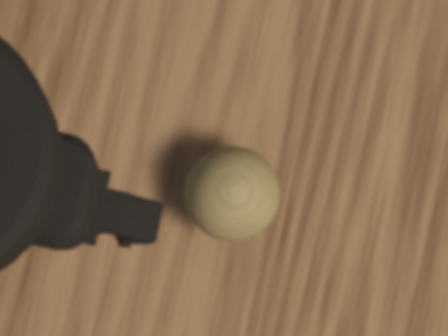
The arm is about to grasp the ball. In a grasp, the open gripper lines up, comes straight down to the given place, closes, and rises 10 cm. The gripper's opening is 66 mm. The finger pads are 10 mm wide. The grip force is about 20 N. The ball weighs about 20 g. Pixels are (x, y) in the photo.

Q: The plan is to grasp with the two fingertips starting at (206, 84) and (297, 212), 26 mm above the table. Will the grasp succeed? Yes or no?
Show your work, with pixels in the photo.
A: Way in: clear.
The fingers overlap it by 10 mm from their tips.
They only catch its edge, so the first finger pushes it aside.
Answer: No
